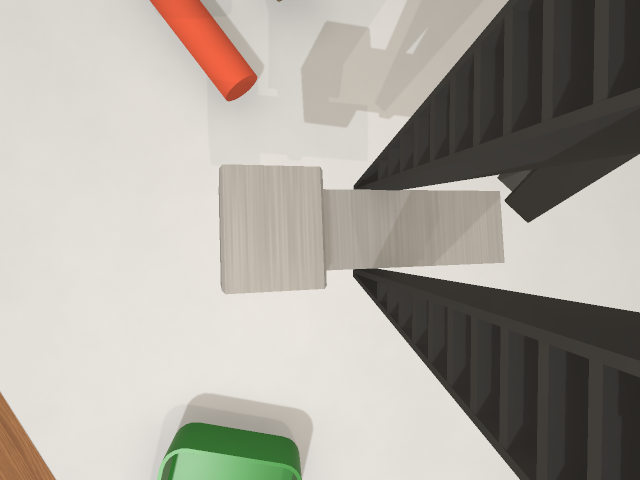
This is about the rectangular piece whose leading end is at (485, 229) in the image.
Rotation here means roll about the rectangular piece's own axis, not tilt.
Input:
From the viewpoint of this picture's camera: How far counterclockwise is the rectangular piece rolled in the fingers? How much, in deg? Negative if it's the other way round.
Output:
4.9
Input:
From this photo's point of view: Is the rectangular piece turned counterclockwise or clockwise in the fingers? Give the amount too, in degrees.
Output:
counterclockwise, 4.9°
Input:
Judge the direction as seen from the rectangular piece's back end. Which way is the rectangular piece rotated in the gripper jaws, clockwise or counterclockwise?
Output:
counterclockwise
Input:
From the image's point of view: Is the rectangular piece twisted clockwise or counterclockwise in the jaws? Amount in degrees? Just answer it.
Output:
counterclockwise, 4.9°
